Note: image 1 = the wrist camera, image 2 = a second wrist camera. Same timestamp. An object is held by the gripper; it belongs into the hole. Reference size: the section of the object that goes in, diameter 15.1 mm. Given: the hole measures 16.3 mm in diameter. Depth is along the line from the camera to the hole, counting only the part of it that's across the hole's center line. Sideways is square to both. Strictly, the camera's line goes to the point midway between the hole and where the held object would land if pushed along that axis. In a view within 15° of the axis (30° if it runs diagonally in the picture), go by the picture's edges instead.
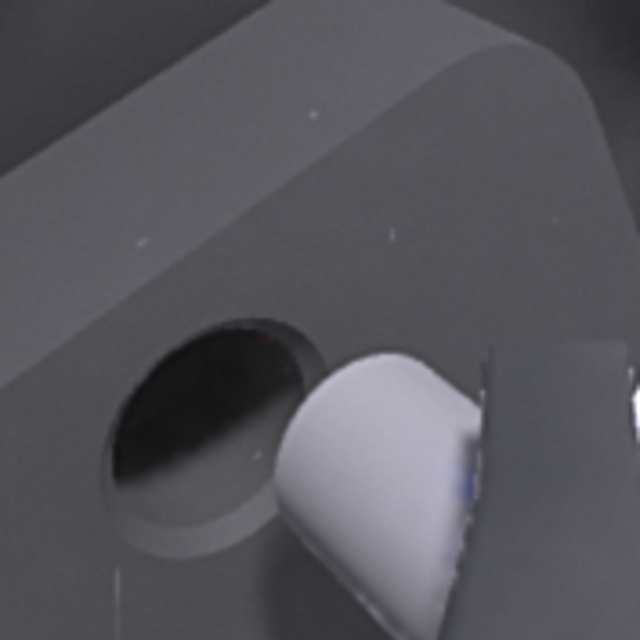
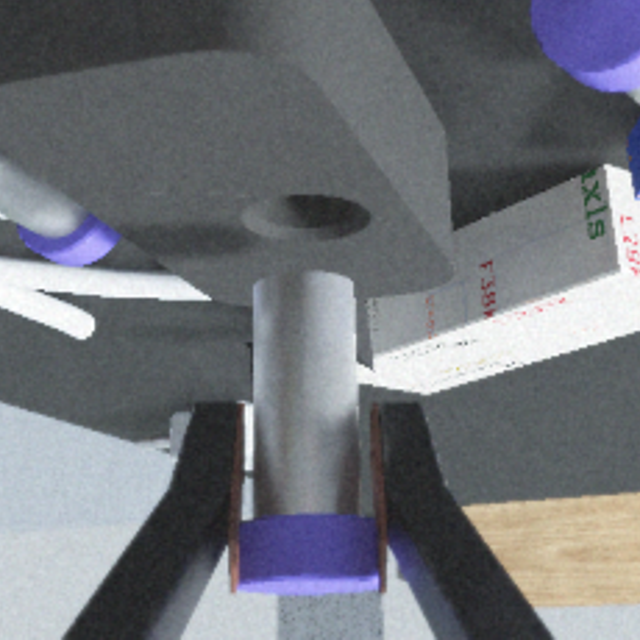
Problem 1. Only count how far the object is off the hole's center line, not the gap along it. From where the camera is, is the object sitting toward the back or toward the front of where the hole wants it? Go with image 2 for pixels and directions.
back

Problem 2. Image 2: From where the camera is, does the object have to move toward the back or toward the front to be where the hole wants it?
front

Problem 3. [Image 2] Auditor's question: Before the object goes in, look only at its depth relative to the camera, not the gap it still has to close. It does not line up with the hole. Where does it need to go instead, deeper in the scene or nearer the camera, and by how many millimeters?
Nearer the camera, 7.9 mm
